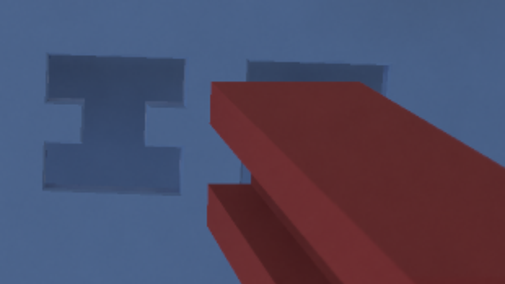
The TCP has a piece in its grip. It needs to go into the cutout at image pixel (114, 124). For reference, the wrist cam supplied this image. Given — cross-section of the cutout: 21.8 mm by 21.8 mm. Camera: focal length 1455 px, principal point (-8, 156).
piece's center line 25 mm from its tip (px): (320, 192)
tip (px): (280, 152)
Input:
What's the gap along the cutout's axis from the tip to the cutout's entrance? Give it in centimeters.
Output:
Can't tell exactly from nearly end-on: roughly 2 to 4.4 cm. A side view would settle it.
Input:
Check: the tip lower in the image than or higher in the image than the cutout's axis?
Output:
higher
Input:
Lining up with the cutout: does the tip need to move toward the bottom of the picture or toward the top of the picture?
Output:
down
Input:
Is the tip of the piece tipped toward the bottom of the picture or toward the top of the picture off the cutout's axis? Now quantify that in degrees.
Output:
up, 0.1 degrees
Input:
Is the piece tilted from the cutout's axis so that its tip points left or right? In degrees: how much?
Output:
left, 3.1 degrees
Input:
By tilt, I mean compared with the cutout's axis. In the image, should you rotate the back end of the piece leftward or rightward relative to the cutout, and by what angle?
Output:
Leftward, 3.1°
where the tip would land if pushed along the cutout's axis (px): (253, 115)
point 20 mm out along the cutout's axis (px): (118, 148)
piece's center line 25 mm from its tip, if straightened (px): (309, 191)
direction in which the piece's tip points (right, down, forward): [0.00, -0.20, 0.98]
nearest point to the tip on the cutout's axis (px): (121, 162)
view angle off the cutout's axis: 10.1 degrees
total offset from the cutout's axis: 2.2 cm
